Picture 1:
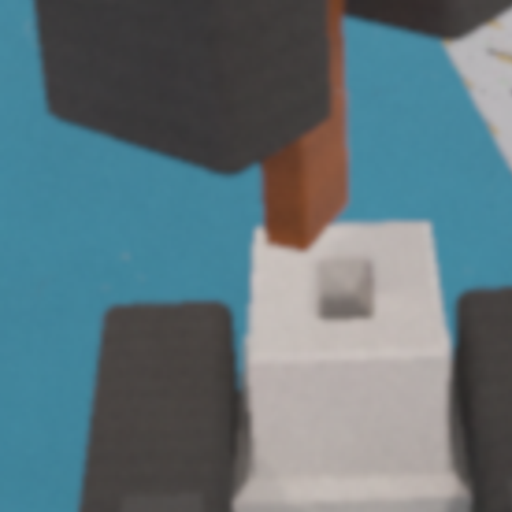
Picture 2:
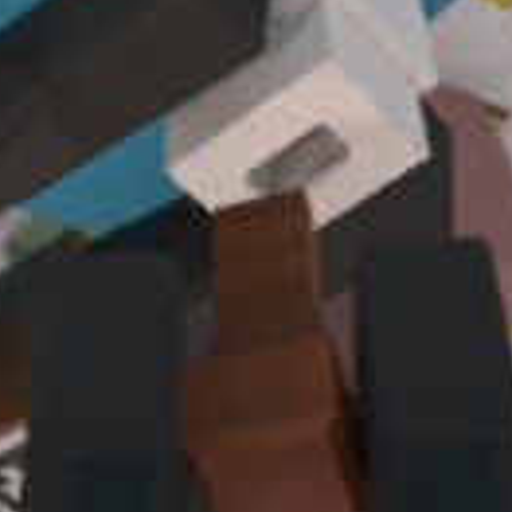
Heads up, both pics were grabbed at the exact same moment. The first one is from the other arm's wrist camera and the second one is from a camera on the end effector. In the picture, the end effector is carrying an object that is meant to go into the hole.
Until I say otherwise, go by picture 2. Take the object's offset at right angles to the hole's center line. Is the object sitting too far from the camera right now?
No

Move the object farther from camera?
Yes
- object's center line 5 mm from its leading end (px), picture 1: (304, 151)
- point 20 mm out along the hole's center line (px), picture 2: (314, 344)

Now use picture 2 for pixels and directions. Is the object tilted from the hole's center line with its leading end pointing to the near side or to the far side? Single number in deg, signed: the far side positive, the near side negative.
0
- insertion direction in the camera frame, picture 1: [0.06, 0.90, 0.42]
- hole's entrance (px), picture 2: (298, 166)

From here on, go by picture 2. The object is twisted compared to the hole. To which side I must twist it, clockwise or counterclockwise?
Counterclockwise

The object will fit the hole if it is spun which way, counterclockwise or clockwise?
counterclockwise
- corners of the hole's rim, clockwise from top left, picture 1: (315, 253), (372, 251), (376, 315), (316, 317)

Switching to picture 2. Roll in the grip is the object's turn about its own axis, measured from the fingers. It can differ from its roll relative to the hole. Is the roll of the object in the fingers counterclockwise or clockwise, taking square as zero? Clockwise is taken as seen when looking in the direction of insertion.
counterclockwise
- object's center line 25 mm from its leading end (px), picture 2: (276, 462)
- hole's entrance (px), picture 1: (345, 283)

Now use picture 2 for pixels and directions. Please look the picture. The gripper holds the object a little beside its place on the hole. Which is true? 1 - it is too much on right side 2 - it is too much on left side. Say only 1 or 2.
2

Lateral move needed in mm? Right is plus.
3.0 mm
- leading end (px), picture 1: (308, 221)
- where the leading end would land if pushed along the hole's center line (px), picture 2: (259, 163)
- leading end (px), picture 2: (262, 212)

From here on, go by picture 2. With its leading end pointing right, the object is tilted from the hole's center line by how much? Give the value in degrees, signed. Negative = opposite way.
0
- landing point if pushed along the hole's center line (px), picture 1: (311, 301)
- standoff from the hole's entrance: 6.1 mm
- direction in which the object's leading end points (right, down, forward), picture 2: [-0.01, -0.58, 0.81]

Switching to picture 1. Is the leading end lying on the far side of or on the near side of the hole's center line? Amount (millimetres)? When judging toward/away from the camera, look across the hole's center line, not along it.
near side, 2.1 mm

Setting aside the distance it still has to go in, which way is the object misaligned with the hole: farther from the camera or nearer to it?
Nearer
